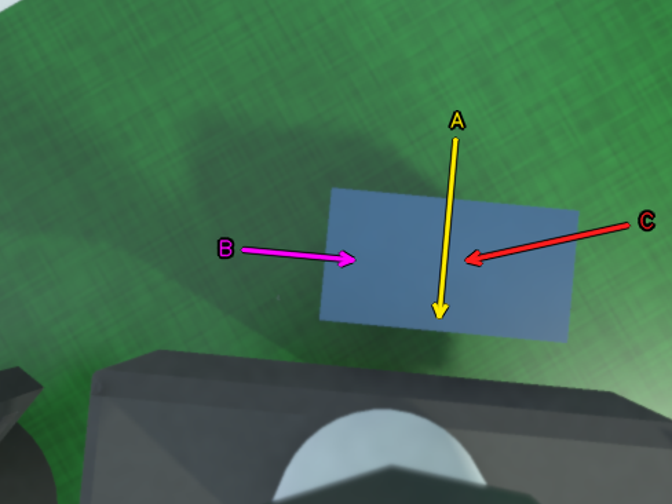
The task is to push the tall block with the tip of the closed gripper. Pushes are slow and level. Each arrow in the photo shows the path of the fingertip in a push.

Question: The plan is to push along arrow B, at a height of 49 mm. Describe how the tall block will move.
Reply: It slides along with almost no turn.
